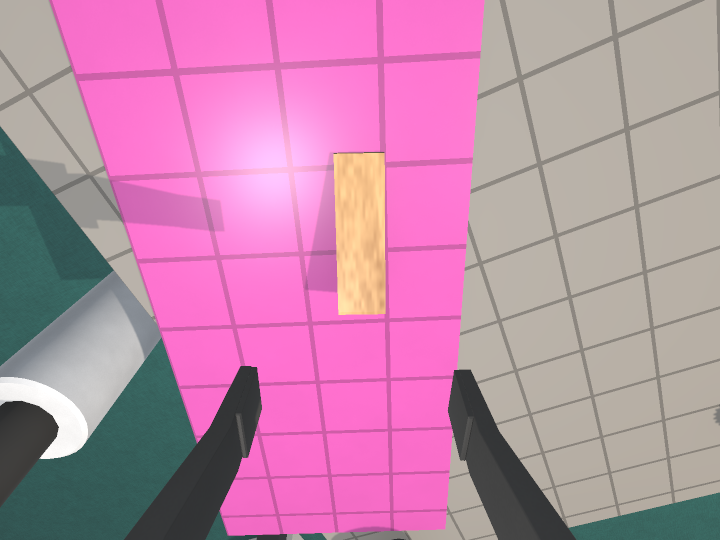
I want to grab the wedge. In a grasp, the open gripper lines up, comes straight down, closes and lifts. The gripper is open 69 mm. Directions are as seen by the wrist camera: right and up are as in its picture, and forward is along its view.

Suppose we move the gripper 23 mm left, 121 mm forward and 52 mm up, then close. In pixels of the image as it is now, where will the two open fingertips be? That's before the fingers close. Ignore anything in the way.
[270, 256] and [374, 258]

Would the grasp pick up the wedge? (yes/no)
no
